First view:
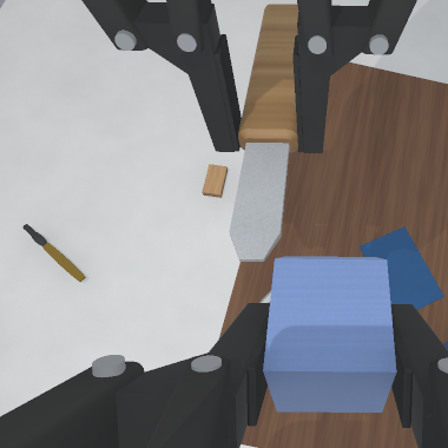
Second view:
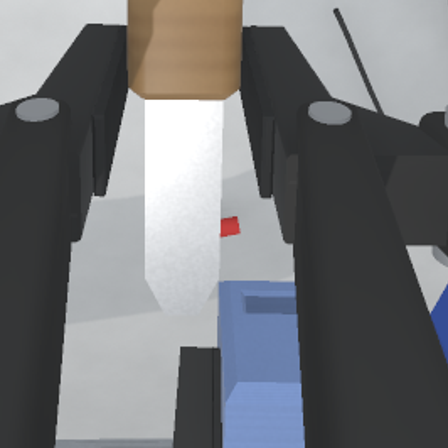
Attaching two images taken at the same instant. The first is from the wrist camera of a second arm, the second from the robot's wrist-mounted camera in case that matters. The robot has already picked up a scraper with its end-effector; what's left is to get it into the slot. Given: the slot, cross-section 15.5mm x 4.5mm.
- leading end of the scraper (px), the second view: (181, 312)

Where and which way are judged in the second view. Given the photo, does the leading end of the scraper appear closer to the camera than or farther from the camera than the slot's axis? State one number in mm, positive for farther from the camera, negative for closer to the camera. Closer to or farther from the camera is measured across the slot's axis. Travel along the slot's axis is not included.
-10.2

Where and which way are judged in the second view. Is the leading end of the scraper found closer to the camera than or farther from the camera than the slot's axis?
closer
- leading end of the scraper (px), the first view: (251, 260)
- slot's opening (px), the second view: (285, 302)
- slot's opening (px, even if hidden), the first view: (331, 294)

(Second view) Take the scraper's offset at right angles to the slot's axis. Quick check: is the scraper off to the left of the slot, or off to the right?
It's off to the left.

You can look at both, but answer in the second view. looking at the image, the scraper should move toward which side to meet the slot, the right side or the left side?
the right side
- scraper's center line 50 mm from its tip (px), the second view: (184, 50)
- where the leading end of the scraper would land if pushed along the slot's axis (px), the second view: (181, 335)
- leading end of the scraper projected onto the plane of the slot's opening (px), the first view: (249, 277)
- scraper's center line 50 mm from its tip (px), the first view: (270, 129)
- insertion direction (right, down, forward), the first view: [-0.01, 0.79, -0.62]
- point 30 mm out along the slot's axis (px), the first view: (332, 206)

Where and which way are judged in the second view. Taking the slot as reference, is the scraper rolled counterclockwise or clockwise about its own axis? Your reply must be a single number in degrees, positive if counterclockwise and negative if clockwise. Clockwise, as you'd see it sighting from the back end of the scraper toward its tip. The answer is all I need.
1
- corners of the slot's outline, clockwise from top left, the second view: (244, 292), (322, 294), (326, 311), (246, 310)
